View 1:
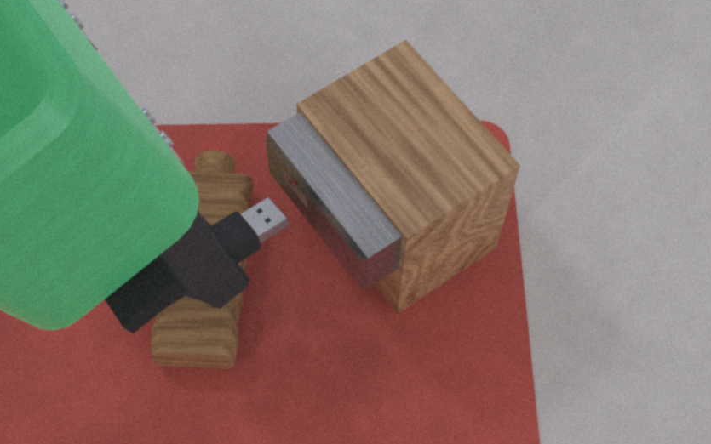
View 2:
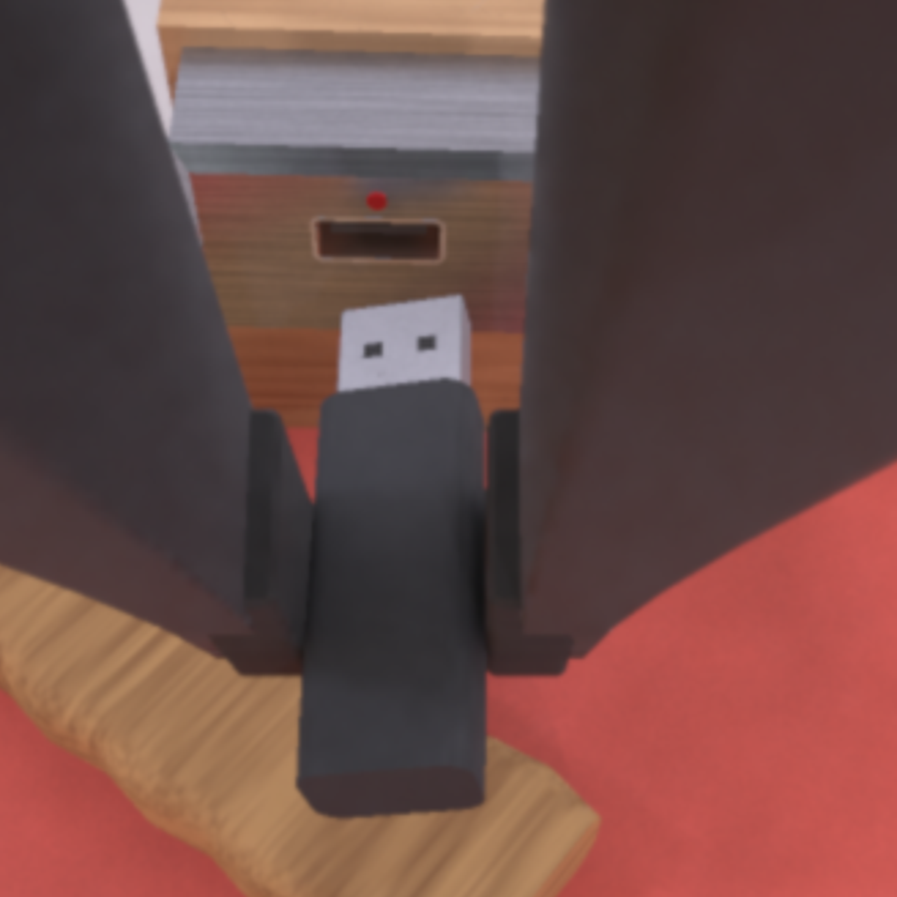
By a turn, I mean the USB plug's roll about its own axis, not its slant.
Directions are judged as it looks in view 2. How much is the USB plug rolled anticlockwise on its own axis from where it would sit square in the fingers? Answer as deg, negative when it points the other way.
11
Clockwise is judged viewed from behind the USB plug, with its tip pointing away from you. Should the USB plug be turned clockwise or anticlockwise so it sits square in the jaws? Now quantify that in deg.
11° clockwise
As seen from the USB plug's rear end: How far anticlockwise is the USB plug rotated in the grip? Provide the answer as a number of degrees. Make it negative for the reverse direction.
11
